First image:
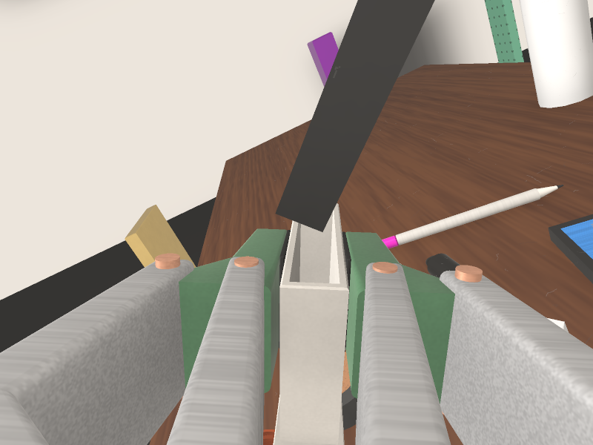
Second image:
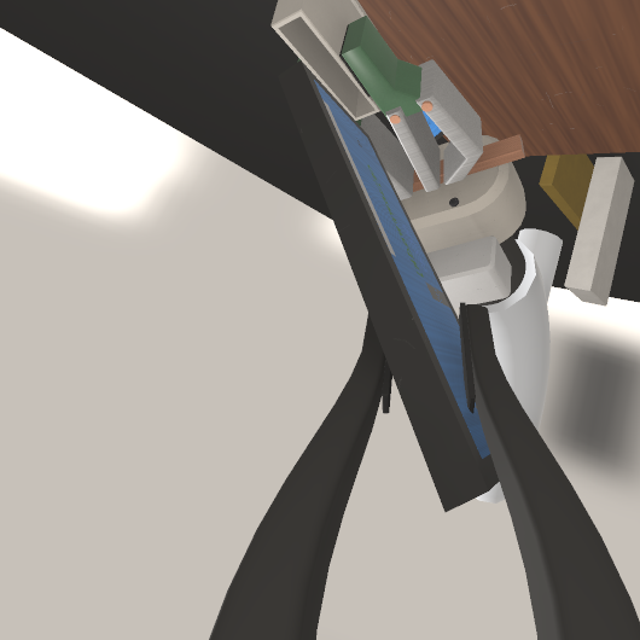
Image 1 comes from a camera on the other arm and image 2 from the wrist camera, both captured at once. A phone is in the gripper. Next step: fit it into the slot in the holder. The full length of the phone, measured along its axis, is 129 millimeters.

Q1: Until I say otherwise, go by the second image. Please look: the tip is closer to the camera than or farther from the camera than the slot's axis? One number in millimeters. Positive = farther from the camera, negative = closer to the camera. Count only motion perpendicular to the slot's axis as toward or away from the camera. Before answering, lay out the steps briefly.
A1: The second image: tip at (328, 109), slot at (331, 73)
The first image: tip at (314, 170), slot at (316, 234)
Let g be the gap along the axis, d the offset away from the second image's camera, and s the offset to the right in the second image
s ≈ 0.9 mm
In the second image it looks 13.0 mm out along the axis: 0.64 g + 0.77 d = 13.0
In the first image it looks 15.0 mm out along the axis: 0.92 g - 0.29 d - 0.27 s = 15.0
Solving: g = 17.3 mm, d = 2.5 mm
Final answer: 2.5
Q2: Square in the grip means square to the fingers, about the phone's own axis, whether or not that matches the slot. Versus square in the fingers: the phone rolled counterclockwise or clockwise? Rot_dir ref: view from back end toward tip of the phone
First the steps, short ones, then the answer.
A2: Across its tip, its midline runs from (318, 116) to (339, 102)
Square in the fingers, that would run from (316, 113) to (340, 106)
So it's rolled about 23° counterclockwise
Final answer: counterclockwise
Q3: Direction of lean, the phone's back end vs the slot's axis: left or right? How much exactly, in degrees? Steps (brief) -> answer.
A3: Tip at (328, 109)
50 mm back along its center line: (375, 213)
If it were straight, that would be at (313, 223)
The difference has a component of 60.2 px right
At about 3.21 px/mm, that's 60.2 / 3.21 = 18.8 mm
Its back end leans asin(18.8 / 50) = 22° that way, so its tip points left
Final answer: 22° right
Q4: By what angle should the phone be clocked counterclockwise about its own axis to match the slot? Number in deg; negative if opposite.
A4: 4
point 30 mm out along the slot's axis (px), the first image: (320, 113)
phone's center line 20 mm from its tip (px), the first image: (348, 88)
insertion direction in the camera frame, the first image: [-0.01, 0.93, 0.36]
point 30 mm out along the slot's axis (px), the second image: (323, 129)
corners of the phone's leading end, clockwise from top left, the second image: (277, 76), (300, 59), (368, 135), (350, 147)
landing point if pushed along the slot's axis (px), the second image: (333, 78)
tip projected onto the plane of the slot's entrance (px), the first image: (312, 238)
